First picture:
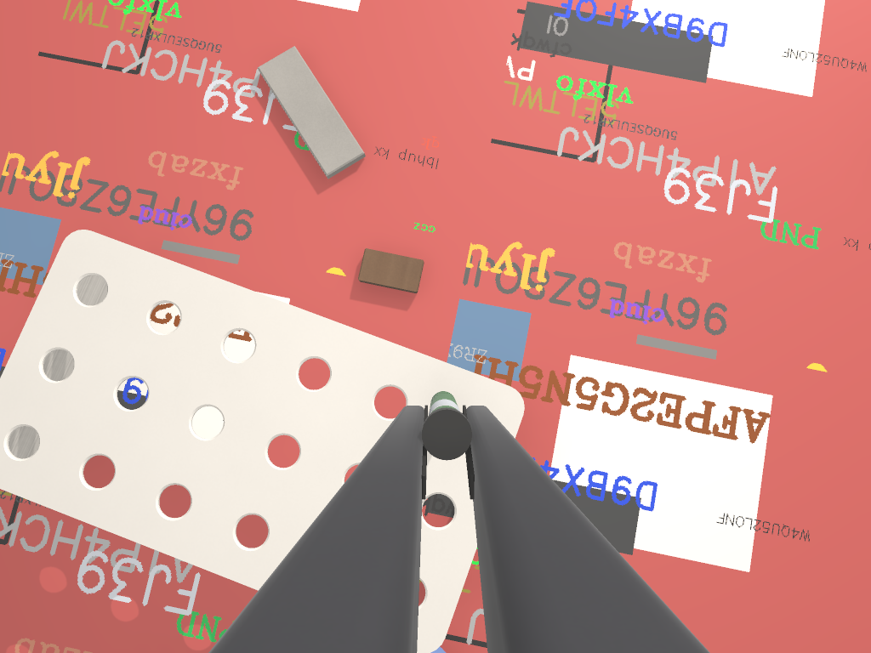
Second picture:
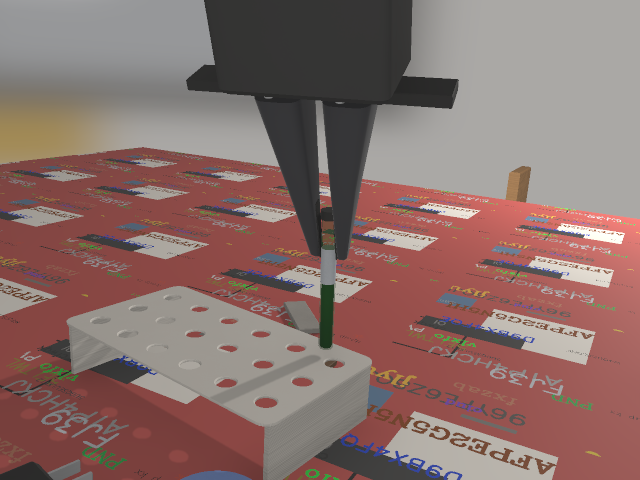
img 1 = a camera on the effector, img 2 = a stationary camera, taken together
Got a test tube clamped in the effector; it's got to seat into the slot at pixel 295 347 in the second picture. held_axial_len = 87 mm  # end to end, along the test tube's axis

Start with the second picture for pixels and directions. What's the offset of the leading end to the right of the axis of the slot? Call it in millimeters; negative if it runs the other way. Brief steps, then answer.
Leading end at (325, 346), slot at (295, 347)
Gap along the axis ≈ 4.3 mm
Pushed straight in, it lands at (325, 353)
Its miss has a component of 29.6 px right
Scale that way ≈ 1.62 px/mm
Offset = 29.6 / 1.62 = 18.3 mm
Answer: 18.3
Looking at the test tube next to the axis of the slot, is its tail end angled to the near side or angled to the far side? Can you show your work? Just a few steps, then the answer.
If it were straight, the test tube would be seen about 64° from end-on
It's seen about 60° from end-on
Its tail end leans 64 - 60 = 4° to the near side, so its leading end points to the far side
Answer: Near side
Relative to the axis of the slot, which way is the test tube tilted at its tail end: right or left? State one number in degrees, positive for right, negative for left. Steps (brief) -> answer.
Leading end at (325, 346)
50 mm back along its center line: (328, 271)
If it were straight, that would be at (330, 269)
The difference has a component of 2.2 px left
At about 1.71 px/mm, that's 2.2 / 1.71 = 1.3 mm
Its tail end leans asin(1.3 / 50) = 1° that way, so its leading end points right
Answer: -1
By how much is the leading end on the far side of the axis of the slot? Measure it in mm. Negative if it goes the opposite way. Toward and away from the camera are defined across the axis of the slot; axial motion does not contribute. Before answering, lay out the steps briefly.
Leading end at (325, 346), slot at (295, 347)
Gap along the axis ≈ 4.3 mm
Pushed straight in, it lands at (325, 353)
Its miss has a component of 4.3 px to the near side
Scale that way ≈ 0.72 px/mm
Offset = 4.3 / 0.72 = 6.0 mm
Answer: -6.0
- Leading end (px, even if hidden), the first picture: (443, 403)
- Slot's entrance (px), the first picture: (390, 402)
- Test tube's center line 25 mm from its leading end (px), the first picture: (444, 409)
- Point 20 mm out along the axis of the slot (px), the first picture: (385, 402)
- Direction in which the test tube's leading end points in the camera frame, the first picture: [0.00, 0.05, 1.00]
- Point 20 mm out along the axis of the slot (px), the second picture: (297, 317)
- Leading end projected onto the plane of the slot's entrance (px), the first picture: (443, 403)
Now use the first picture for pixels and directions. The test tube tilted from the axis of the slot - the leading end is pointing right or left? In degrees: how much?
0°
